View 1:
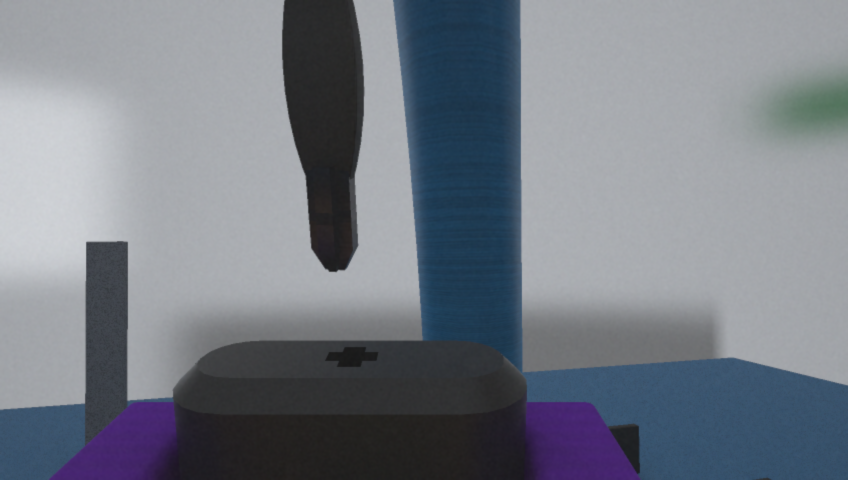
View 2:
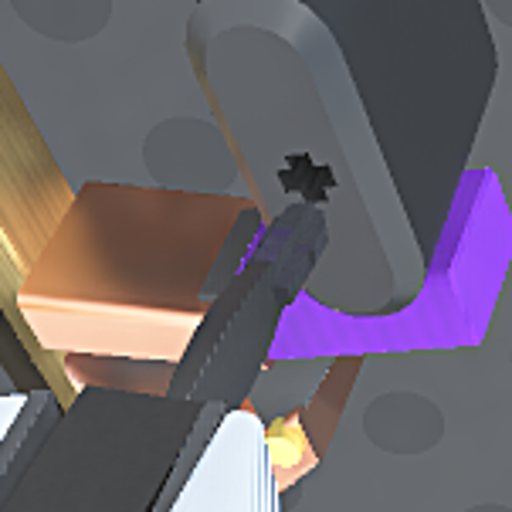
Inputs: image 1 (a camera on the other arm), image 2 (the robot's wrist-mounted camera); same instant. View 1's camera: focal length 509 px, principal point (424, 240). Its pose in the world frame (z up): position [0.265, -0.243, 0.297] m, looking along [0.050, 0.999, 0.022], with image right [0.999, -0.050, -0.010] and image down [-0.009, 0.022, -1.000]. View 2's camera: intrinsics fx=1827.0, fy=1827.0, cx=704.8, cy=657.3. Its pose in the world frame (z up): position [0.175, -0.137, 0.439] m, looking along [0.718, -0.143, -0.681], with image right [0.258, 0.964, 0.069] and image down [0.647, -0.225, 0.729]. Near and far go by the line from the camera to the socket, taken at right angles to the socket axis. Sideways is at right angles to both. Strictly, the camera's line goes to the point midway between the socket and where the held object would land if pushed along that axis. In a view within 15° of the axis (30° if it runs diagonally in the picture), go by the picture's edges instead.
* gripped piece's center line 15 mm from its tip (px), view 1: (327, 131)
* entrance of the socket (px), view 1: (352, 356)
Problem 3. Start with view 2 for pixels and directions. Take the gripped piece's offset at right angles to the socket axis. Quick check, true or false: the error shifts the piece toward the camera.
True
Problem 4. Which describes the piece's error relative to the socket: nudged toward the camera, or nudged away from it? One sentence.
It's nudged toward the camera.
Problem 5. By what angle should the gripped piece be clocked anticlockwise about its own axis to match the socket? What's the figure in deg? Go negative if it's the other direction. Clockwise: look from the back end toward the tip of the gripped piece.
+11
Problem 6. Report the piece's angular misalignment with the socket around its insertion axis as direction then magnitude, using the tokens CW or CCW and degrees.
CW 11
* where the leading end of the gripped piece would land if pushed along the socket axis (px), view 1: (338, 343)
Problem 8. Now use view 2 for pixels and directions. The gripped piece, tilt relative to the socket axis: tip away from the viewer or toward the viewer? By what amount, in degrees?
3 degrees toward
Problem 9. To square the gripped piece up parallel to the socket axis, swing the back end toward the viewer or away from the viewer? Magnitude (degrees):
3 degrees toward
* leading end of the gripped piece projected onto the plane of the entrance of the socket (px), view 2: (336, 155)
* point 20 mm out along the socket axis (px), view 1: (347, 168)
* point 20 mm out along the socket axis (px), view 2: (247, 313)
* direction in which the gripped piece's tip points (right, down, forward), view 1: [0.01, 0.96, 0.28]
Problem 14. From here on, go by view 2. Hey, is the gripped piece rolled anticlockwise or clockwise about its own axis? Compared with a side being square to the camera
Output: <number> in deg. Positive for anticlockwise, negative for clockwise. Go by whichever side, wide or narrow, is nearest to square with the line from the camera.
+34
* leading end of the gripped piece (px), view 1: (336, 268)
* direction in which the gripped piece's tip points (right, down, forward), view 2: [0.22, -0.75, 0.62]
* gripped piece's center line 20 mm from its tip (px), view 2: (226, 355)
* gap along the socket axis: 9 mm
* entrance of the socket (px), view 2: (307, 178)
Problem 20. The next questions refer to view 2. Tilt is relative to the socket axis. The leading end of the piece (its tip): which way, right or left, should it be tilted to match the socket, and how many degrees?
Left, 5°
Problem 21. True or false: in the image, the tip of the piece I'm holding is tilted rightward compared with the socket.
True
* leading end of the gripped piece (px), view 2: (312, 212)
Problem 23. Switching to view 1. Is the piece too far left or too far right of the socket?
left
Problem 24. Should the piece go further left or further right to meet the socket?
right
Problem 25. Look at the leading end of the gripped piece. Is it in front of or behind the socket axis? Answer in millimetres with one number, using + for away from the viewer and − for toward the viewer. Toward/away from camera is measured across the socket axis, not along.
+4
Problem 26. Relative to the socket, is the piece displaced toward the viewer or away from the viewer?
Away from the viewer
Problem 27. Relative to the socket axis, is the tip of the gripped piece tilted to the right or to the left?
right
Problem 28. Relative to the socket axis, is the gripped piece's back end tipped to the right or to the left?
left
